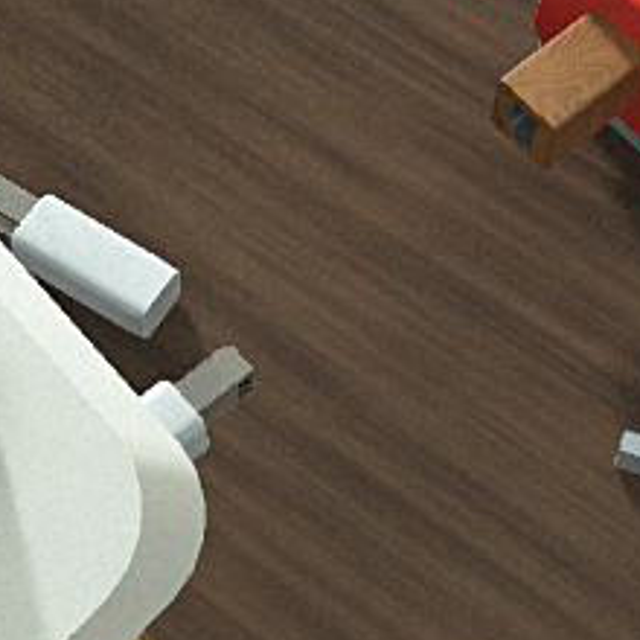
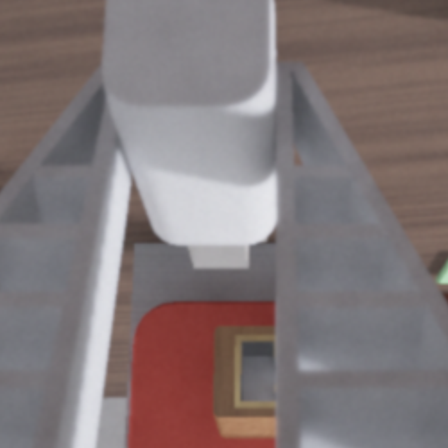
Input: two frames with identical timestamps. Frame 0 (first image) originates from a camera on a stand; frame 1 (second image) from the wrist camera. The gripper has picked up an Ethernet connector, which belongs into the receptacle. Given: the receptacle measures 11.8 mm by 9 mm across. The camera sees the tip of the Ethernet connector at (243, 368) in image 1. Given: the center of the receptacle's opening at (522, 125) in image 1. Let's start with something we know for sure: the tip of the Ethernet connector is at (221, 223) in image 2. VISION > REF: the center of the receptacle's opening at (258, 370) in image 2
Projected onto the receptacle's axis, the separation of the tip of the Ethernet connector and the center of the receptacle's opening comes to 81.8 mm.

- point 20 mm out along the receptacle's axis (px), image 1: (455, 178)
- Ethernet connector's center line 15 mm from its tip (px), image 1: (186, 413)
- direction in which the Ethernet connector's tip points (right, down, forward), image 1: [0.75, -0.56, 0.35]
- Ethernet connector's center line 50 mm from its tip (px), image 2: (188, 28)
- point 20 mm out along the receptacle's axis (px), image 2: (256, 349)
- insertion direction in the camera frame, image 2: [0.00, 0.38, 0.93]
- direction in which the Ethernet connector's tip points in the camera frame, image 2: [0.01, 0.38, 0.93]
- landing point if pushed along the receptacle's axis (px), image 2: (240, 357)
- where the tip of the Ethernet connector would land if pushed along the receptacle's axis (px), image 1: (532, 142)

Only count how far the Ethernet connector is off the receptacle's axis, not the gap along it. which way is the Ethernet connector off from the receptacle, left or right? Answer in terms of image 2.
left

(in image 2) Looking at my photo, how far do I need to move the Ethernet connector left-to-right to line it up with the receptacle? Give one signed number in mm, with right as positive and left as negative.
+3.5 mm
